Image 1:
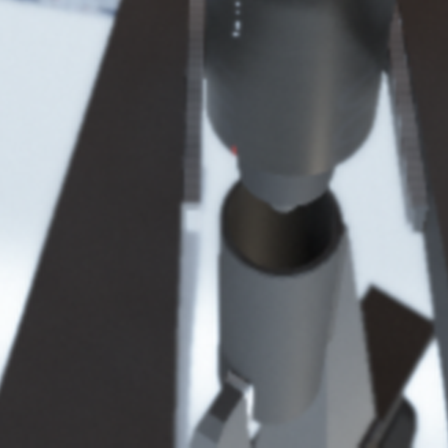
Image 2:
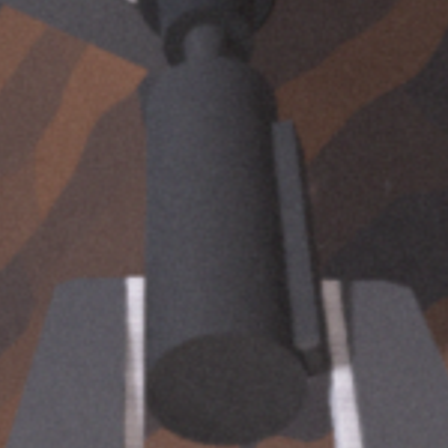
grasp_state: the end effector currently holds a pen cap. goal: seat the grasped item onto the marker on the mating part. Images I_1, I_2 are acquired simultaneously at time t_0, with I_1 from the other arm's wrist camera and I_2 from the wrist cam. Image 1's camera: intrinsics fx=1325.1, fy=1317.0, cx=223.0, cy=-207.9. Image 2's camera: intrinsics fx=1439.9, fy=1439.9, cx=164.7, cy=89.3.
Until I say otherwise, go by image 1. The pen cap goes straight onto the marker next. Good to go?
Yes. It's lined up and straight, so guide it straight on.

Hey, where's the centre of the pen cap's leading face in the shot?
[281, 218]

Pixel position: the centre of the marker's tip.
[282, 197]

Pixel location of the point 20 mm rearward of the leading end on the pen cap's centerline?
[275, 290]

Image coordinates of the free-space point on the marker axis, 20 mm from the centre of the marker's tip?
[276, 272]

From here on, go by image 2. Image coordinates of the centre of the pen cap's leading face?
[211, 108]

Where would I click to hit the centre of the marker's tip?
[210, 83]

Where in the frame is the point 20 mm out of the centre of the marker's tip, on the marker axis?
[215, 184]

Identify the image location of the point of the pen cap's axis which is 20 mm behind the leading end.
[217, 214]

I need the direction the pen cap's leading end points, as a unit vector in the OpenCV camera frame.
[0.00, -0.59, 0.81]

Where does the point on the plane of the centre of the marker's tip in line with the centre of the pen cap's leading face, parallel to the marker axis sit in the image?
[210, 83]

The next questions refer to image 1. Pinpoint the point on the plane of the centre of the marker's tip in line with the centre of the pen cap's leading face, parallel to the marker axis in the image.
[282, 197]
